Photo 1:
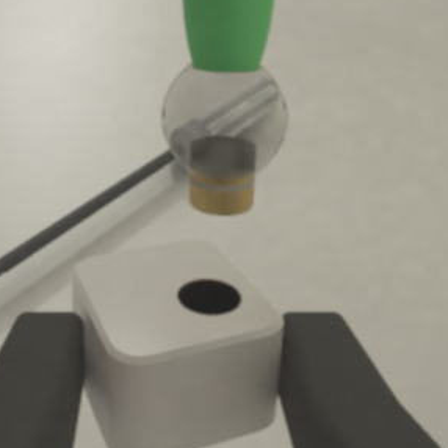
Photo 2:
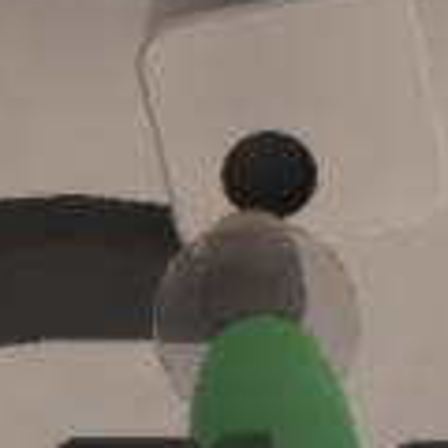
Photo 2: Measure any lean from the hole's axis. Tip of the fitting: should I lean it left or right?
Right.
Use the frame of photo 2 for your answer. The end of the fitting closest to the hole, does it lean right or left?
It leans left.
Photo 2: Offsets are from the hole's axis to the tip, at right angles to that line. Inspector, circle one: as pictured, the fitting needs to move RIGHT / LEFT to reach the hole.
Right
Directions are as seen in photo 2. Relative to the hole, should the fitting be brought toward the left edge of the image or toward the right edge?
It should be brought toward the right edge.
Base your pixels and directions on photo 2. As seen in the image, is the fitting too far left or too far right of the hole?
Too far left
